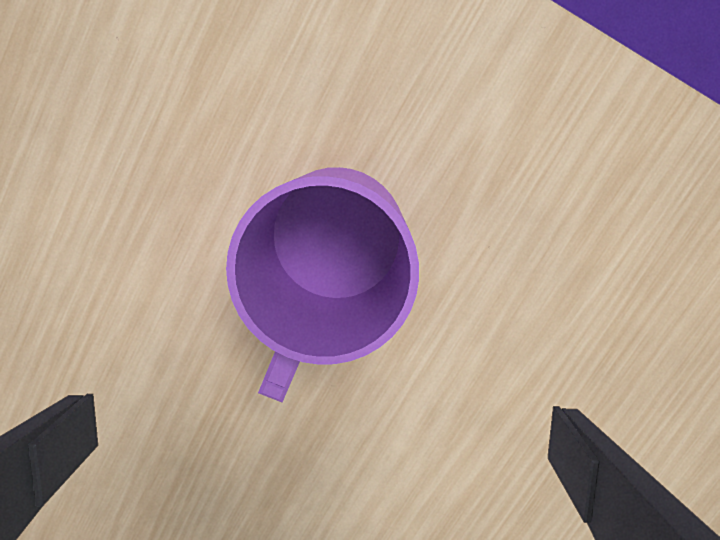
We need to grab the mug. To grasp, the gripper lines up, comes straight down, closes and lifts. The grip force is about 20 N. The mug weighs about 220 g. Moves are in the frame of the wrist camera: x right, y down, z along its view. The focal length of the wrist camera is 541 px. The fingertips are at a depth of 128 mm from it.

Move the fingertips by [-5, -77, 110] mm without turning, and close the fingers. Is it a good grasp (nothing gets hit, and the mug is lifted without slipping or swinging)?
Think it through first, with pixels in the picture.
Open fingertips: [205, 174] and [449, 179]
Their height above the table: 65 mm
Way in: clear.
The fingers overlap it by 29 mm from their tips.
They meet a corner or a slope.
That's too steep for friction to hold.
Answer: No.

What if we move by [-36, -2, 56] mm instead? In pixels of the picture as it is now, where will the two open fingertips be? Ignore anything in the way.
[69, 367] and [383, 375]

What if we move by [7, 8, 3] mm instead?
[130, 448] and [574, 461]

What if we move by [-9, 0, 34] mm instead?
[121, 388] and [479, 397]

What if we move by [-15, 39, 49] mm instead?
[122, 496] and [450, 506]

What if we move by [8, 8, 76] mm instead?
[214, 384] and [499, 392]

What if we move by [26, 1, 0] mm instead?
[206, 421] and [660, 434]
